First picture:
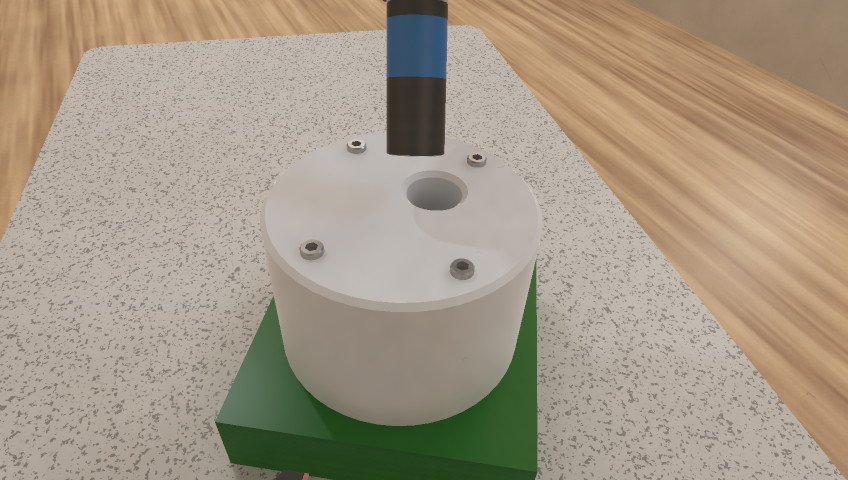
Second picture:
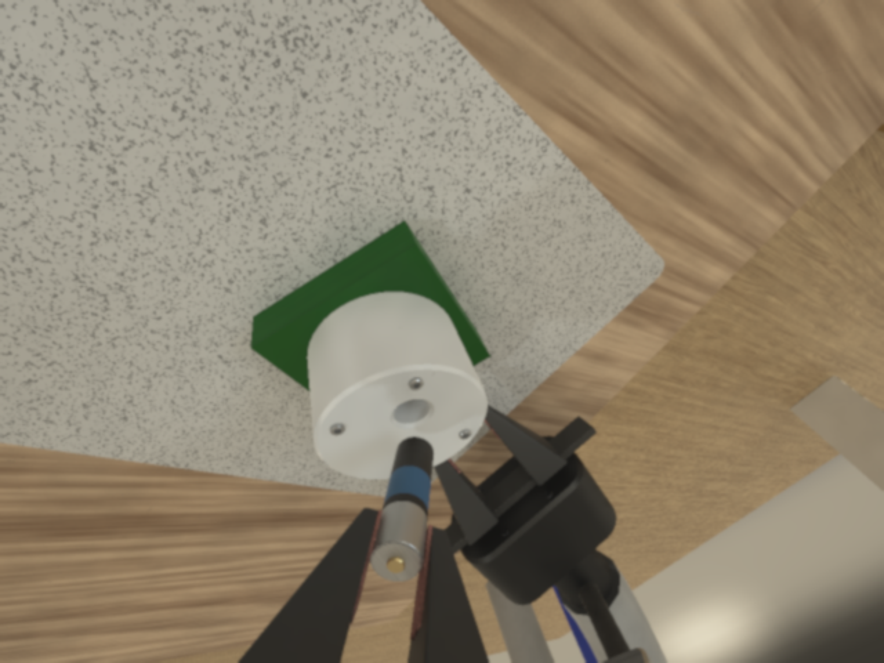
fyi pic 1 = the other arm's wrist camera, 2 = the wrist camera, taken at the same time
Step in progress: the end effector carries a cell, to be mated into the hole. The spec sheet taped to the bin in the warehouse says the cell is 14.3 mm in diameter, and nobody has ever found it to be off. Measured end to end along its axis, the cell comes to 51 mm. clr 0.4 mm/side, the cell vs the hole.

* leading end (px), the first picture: (415, 154)
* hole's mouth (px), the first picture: (434, 189)
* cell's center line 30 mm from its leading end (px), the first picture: (417, 25)
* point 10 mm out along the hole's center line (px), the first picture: (436, 157)
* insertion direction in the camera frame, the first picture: [-0.04, 0.75, 0.67]
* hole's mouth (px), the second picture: (412, 414)
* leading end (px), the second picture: (415, 452)
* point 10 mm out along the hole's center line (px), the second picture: (418, 434)
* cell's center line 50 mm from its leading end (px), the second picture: (396, 562)
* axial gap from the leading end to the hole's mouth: 13.2 mm
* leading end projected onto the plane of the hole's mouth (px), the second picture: (407, 424)
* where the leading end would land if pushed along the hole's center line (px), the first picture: (414, 197)

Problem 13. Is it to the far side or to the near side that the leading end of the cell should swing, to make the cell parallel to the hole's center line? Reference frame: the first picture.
far side

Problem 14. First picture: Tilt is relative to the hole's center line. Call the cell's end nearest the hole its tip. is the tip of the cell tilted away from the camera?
no

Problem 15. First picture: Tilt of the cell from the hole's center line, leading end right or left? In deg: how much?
right, 1.8°

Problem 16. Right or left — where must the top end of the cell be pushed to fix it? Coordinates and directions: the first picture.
It must be pushed to the right.

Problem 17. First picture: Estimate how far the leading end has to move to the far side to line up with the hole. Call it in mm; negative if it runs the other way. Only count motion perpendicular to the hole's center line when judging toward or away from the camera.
3.8

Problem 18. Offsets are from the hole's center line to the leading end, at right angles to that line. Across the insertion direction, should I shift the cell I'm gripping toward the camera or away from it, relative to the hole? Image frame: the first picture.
I should shift it away from the camera.
